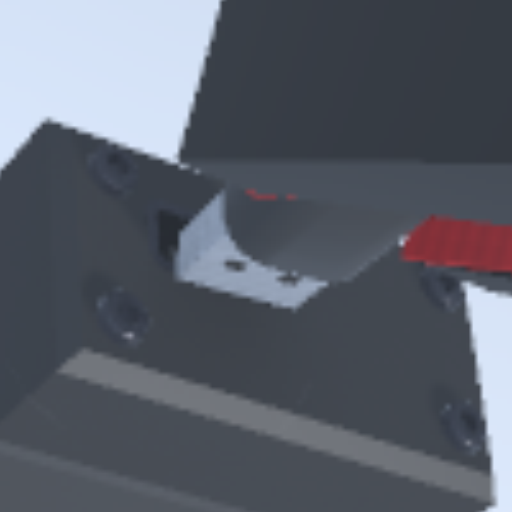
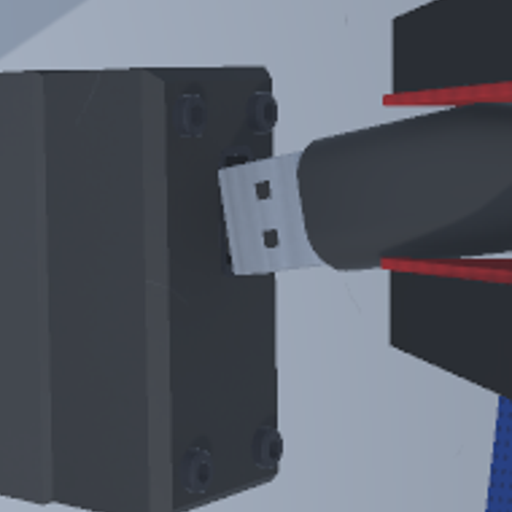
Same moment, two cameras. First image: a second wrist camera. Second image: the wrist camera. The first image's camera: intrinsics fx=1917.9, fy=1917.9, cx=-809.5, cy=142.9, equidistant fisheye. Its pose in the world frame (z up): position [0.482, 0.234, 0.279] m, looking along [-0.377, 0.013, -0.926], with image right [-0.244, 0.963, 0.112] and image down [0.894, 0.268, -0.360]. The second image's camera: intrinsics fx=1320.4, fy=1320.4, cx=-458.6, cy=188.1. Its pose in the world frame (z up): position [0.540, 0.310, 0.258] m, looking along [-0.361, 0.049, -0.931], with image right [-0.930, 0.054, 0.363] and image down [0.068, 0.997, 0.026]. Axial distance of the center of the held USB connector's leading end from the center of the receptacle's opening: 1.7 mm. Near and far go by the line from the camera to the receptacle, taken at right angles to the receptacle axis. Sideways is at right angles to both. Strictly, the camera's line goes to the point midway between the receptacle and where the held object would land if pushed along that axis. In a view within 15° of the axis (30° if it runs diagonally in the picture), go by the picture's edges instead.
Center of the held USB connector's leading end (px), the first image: (237, 271)
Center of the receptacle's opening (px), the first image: (215, 252)
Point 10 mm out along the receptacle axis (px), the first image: (279, 190)
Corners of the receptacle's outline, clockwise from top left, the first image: (155, 208), (268, 246), (274, 295), (159, 257)
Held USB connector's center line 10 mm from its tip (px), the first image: (285, 229)
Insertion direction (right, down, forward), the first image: [-0.17, 0.56, 0.81]
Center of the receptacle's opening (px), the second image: (236, 211)
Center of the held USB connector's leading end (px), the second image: (239, 221)
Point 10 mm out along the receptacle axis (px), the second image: (328, 213)
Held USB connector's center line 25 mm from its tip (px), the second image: (455, 183)
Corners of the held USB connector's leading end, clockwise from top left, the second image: (215, 169), (245, 169), (262, 273), (232, 275)
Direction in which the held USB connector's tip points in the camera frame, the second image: [-0.34, 0.17, 0.93]
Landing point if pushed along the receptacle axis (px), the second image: (224, 221)
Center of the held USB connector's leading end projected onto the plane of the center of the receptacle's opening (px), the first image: (226, 280)

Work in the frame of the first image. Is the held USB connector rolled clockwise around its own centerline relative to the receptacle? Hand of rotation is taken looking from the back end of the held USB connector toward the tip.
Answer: Yes

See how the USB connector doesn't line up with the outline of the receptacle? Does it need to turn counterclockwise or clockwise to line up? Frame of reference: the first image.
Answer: counterclockwise

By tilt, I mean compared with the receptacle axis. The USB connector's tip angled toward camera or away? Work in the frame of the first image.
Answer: away

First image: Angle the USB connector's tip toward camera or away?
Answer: toward

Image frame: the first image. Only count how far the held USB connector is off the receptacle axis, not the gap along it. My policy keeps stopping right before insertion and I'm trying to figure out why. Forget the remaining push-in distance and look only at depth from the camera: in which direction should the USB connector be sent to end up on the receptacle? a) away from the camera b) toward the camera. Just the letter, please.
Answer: a

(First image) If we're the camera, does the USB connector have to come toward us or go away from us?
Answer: away from us

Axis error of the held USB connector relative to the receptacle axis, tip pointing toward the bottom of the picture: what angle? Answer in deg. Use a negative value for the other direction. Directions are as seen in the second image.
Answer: +10.1

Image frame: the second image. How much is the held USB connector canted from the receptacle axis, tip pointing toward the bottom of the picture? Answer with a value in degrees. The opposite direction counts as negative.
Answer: +10.1
